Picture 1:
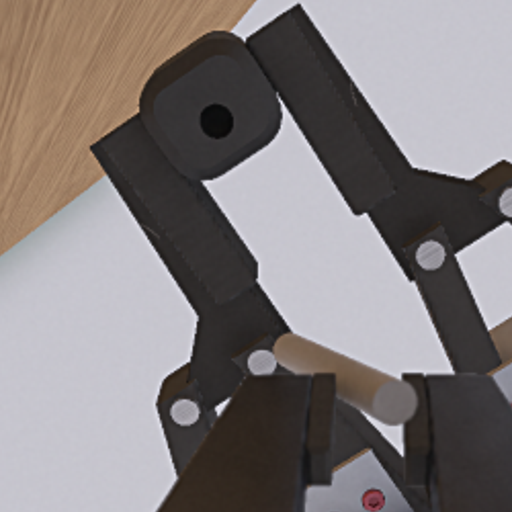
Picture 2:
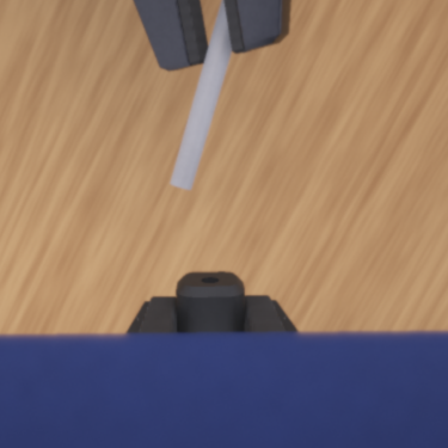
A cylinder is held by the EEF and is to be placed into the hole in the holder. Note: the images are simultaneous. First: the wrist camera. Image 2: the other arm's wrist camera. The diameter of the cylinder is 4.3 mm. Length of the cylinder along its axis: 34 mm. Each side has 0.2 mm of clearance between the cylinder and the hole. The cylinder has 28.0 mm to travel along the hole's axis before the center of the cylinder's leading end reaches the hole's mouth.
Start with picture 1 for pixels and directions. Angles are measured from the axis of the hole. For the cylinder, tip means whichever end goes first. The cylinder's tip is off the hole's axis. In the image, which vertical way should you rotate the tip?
Up
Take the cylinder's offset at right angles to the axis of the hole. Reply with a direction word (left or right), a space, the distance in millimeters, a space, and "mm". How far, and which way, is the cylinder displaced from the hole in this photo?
right 7.7 mm
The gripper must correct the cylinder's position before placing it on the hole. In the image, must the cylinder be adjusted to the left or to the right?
To the left
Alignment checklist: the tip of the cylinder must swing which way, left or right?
right
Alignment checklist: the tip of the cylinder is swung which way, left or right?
left
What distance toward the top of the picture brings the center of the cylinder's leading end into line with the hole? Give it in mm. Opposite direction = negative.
23.9
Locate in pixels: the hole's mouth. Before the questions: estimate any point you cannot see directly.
(216, 121)
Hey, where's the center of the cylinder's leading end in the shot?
(290, 350)
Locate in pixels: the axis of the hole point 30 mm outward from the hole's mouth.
(214, 160)
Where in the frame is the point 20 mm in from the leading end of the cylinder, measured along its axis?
(342, 376)
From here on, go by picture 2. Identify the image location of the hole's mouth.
(210, 280)
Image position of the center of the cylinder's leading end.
(180, 186)
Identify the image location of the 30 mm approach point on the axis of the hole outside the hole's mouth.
(209, 163)
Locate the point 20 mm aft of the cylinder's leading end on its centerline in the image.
(210, 82)
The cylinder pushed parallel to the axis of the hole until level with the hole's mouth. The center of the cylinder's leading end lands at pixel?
(184, 317)
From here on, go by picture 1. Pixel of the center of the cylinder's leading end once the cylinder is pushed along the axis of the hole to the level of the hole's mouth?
(278, 283)
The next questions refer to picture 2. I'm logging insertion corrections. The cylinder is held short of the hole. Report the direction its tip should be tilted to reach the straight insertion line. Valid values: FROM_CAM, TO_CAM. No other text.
FROM_CAM
